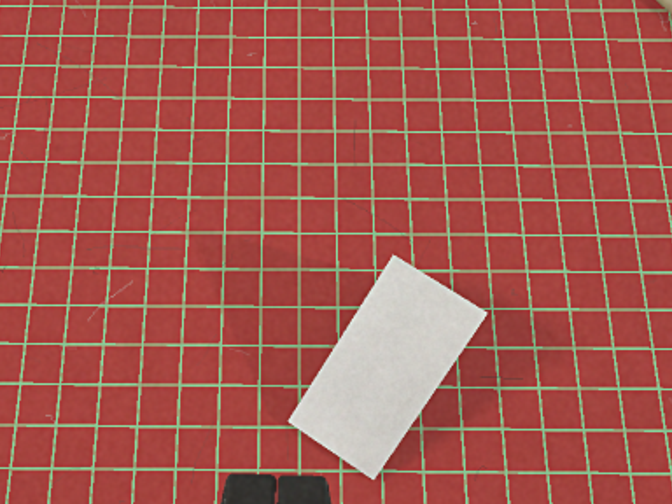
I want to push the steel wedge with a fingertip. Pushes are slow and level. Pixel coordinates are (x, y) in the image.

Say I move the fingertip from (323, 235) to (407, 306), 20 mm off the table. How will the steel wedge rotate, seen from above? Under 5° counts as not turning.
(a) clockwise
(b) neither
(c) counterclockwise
a
